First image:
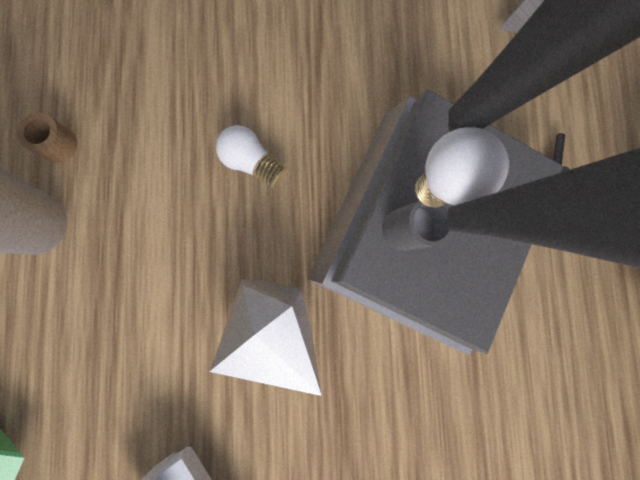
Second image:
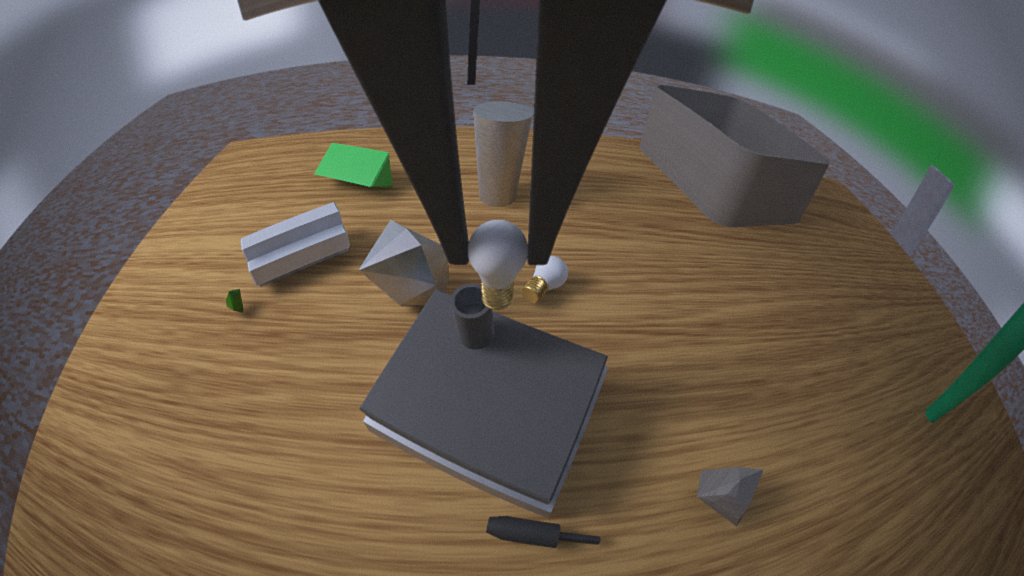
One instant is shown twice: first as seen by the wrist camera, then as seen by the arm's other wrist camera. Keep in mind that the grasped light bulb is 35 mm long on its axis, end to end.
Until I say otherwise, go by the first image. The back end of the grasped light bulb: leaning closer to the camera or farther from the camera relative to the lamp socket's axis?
Closer
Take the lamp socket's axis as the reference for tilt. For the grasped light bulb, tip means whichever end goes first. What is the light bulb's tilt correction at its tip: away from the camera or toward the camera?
The tip needs 6° toward the camera.
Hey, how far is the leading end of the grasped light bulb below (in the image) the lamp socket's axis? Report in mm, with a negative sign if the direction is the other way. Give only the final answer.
-9.8
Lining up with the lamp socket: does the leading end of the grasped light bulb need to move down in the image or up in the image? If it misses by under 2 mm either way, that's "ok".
Down
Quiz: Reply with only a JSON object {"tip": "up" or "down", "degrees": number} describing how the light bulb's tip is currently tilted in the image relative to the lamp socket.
{"tip": "down", "degrees": 4}
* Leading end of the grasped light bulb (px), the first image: (432, 189)
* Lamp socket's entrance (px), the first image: (432, 221)
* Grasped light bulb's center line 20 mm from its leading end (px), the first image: (458, 172)
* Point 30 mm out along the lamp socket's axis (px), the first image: (487, 207)
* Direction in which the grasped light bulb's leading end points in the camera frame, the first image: [-0.04, 0.09, 0.99]
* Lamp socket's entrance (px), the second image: (470, 300)
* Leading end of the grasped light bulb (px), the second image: (497, 298)
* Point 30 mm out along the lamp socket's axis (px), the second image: (462, 248)
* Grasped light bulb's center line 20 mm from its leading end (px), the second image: (497, 260)
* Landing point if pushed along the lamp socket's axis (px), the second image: (497, 299)
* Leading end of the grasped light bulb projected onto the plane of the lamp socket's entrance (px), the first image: (431, 190)
